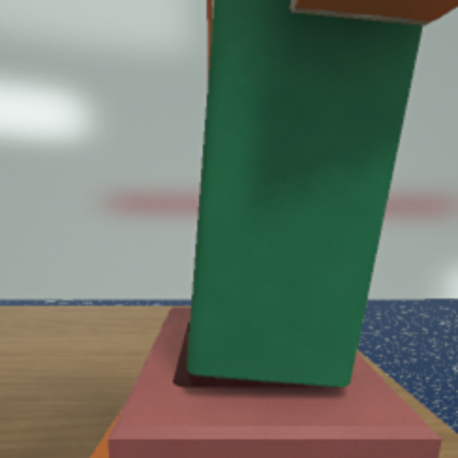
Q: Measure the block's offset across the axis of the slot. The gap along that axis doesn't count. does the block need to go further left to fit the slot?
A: yes

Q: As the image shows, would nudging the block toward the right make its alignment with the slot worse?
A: Yes

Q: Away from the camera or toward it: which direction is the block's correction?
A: Away from the camera.

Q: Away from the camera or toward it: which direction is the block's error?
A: Toward the camera.

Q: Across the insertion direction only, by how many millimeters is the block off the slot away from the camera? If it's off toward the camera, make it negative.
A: -6 mm

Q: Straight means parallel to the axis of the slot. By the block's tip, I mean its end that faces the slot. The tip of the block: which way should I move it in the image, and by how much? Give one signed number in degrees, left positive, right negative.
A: -5°

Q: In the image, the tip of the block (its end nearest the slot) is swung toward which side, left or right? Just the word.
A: left
